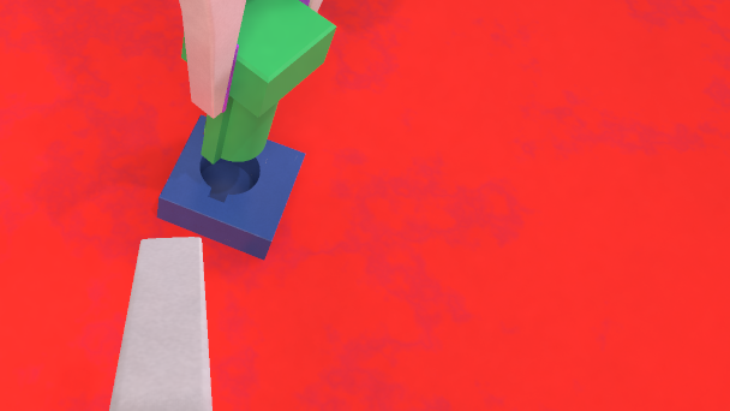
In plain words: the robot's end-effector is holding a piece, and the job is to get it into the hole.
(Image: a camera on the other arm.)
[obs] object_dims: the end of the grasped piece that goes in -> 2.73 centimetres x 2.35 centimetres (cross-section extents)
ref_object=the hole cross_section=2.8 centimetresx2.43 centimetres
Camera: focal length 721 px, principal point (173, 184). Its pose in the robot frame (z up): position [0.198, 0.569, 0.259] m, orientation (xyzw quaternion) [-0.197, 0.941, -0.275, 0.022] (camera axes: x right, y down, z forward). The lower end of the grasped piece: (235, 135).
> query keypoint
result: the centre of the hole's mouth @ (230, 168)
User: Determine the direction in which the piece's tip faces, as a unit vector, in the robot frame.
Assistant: [0.00, 0.00, -1.00]
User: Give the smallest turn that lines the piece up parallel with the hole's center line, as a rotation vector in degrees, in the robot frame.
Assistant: [0, 0, 0]
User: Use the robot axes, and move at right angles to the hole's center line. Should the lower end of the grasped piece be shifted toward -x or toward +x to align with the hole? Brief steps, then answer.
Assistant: Move to the right ≈ 1.0 mm, along [-0.99, -0.16, 0.00]
Move further from the camera ≈ -0.2 mm, along [0.16, -0.99, 0.00]
x: 1.0 × -0.99 + -0.2 × 0.16 = -1.0 mm
So: -x
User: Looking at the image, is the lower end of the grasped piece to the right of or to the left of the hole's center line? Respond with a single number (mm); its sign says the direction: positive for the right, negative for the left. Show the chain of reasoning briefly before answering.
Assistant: Tip at (235, 135), hole at (230, 168)
Gap along the axis ≈ 21.7 mm
Pushed straight in, it lands at (227, 167)
Its miss has a component of 2.6 px to the left
Scale that way ≈ 2.52 px/mm
Offset = 2.6 / 2.52 = 1.0 mm
So: -1.0
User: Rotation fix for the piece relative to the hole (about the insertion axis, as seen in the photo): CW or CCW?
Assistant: CCW
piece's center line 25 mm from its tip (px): (245, 93)
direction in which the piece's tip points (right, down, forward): [-0.07, 0.53, 0.85]
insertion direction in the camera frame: [-0.07, 0.53, 0.85]
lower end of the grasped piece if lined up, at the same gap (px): (237, 136)
